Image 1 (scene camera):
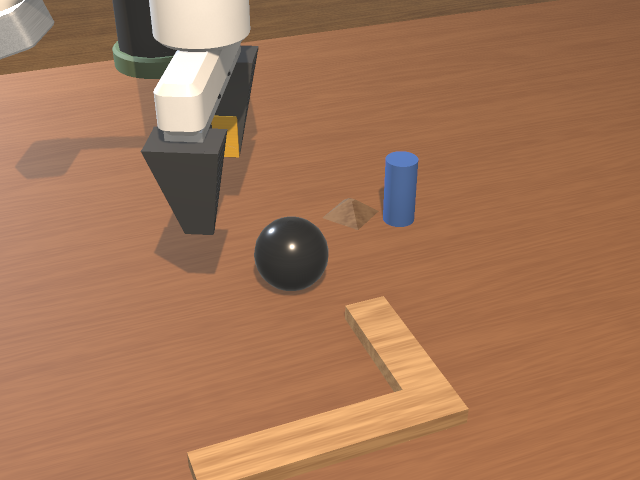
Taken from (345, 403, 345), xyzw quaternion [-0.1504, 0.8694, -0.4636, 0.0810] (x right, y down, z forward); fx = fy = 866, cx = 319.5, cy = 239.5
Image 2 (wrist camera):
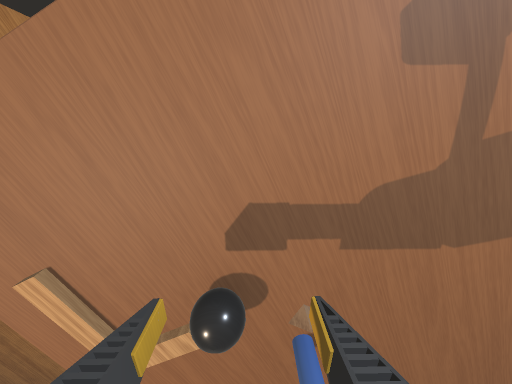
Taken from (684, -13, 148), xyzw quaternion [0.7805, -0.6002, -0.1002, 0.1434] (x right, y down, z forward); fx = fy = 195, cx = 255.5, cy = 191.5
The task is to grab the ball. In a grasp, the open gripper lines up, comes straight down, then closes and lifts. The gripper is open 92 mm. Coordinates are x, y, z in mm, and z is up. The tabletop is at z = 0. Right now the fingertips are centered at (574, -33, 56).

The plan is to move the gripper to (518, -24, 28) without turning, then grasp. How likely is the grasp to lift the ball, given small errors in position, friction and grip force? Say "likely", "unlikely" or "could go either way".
likely

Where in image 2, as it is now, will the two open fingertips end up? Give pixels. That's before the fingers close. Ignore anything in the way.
(161, 323) and (268, 321)

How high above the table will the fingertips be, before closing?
28 mm
